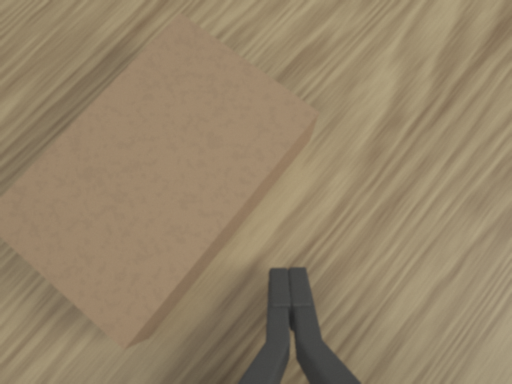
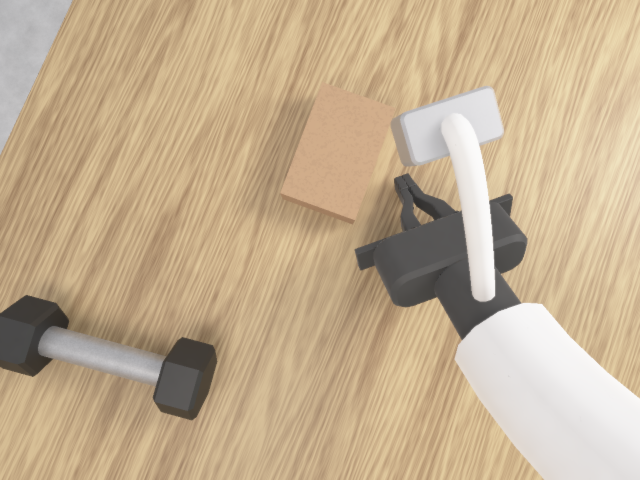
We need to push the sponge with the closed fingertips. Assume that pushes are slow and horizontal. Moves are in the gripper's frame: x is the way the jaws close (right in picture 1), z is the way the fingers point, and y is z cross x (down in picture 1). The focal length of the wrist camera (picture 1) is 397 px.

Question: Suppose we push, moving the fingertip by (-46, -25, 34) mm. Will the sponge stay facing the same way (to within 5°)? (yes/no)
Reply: yes

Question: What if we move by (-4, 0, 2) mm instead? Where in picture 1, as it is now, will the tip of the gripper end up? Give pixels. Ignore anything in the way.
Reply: (276, 276)

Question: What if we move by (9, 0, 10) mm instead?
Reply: (309, 260)

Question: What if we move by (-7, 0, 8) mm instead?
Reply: (266, 263)
